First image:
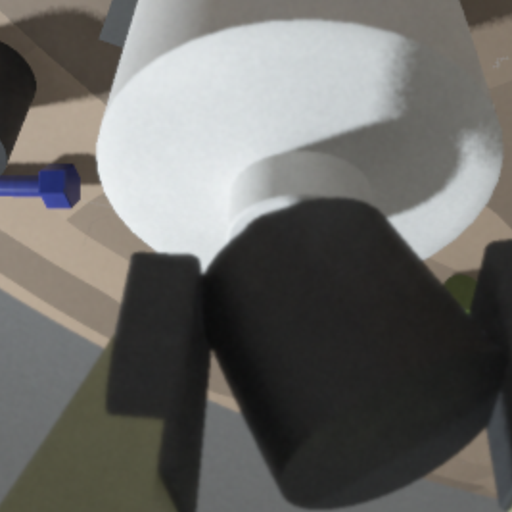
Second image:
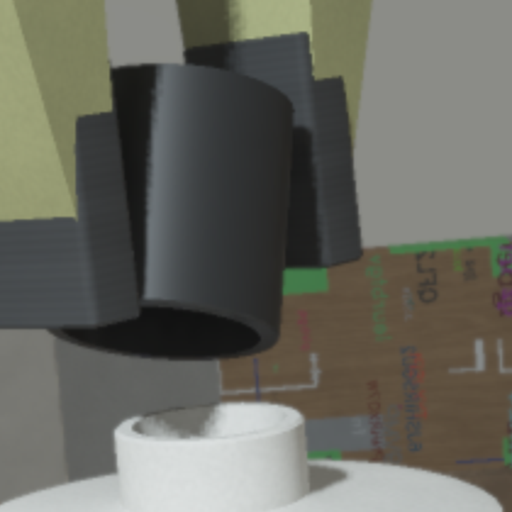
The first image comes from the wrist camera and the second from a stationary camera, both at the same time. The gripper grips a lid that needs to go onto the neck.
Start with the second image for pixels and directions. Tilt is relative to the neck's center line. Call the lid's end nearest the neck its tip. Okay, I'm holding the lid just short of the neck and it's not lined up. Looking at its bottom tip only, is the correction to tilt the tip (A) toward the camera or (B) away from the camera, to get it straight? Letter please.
B

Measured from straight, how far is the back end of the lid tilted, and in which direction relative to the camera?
23°, away from the camera

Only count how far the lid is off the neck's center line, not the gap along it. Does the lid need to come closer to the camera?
Yes.

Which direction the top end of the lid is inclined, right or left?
It is inclined to the right.

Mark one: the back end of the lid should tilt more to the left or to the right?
left

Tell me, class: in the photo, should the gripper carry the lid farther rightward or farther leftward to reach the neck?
It should carry it farther rightward.
